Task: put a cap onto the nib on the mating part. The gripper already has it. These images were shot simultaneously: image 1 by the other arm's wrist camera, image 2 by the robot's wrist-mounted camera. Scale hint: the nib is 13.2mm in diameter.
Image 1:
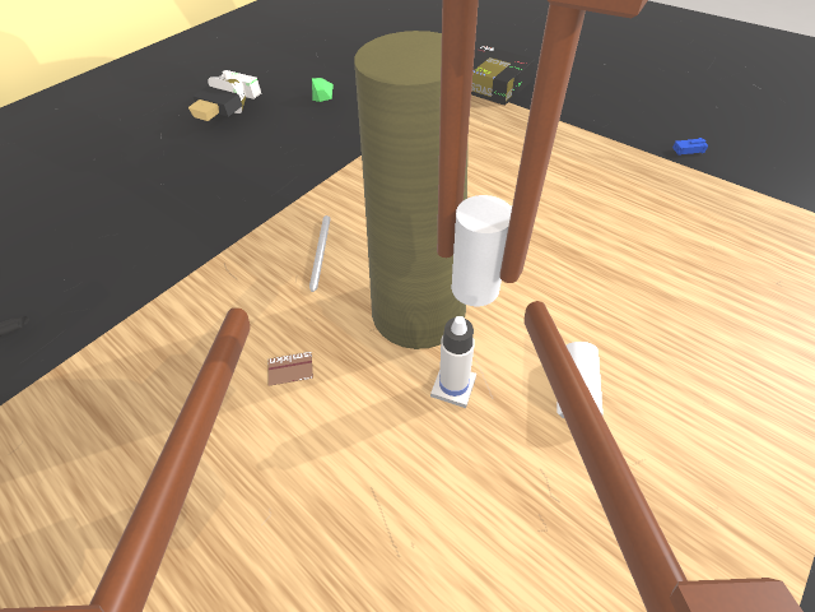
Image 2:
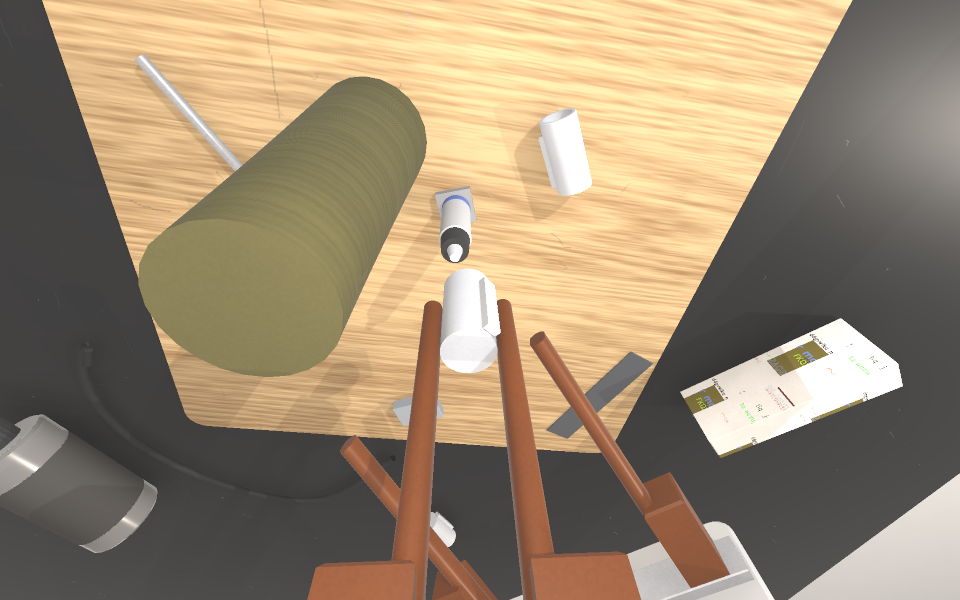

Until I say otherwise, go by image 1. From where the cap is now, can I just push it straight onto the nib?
Not yet. Shift the cap 4.5 mm left and 2.0 mm to the far side. Then push it straight on.
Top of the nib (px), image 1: x=459, y=319
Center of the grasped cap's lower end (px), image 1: x=475, y=288
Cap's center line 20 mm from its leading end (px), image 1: x=480, y=248
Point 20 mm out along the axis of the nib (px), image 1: x=462, y=288
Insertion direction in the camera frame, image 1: [0.04, 0.61, 0.79]
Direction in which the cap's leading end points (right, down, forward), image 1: [0.04, 0.61, 0.79]
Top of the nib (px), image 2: x=454, y=257
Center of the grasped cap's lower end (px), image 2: x=467, y=288
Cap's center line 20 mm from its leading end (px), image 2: x=468, y=321
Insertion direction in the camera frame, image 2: [-0.04, -0.56, 0.83]
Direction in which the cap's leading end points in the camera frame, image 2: [-0.04, -0.56, 0.83]
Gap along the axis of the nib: 23.1 mm
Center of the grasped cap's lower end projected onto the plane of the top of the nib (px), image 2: x=466, y=258
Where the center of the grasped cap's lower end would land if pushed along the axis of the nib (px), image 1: x=470, y=325
